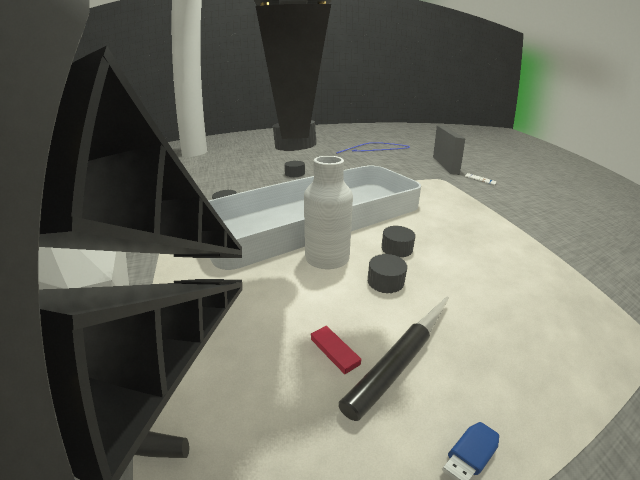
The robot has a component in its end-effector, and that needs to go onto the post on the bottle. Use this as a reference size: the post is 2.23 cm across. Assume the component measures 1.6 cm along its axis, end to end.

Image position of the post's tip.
(328, 159)
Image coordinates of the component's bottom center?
(295, 145)
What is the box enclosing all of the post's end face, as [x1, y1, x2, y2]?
[314, 155, 343, 163]
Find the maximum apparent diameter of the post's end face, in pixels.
29 px
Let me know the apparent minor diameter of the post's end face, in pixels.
8 px
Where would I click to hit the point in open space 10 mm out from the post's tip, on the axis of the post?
(329, 146)
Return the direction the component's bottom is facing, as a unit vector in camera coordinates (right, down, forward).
[0.07, 0.85, 0.53]
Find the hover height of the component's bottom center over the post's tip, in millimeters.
12.6 mm
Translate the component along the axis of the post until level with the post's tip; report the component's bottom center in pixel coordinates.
(296, 162)
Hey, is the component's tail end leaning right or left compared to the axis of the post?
Left
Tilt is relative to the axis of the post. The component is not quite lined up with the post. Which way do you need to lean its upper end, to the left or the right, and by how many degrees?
To the right, 4°
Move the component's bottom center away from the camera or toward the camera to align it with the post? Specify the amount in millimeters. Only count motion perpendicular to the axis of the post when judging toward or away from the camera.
Unclear from this view: somewhere between 4.0 mm away and 15.0 mm away. A closer look or another angle would help.
